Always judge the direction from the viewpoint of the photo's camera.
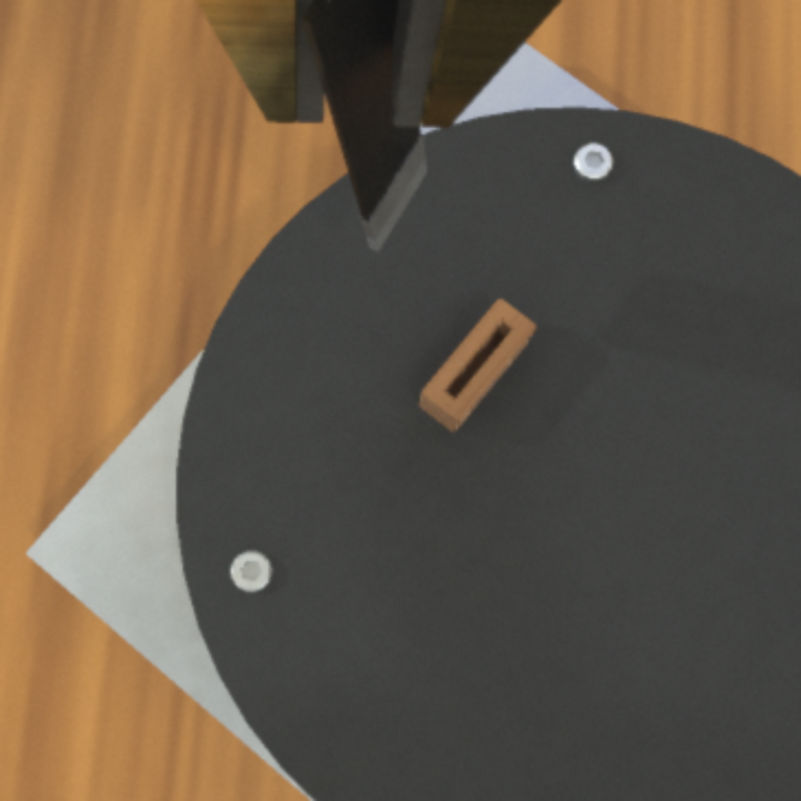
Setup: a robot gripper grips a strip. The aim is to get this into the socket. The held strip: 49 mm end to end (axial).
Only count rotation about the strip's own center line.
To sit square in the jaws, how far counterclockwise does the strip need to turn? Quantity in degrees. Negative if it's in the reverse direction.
30
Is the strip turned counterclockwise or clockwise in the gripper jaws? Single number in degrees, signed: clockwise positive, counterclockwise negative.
30
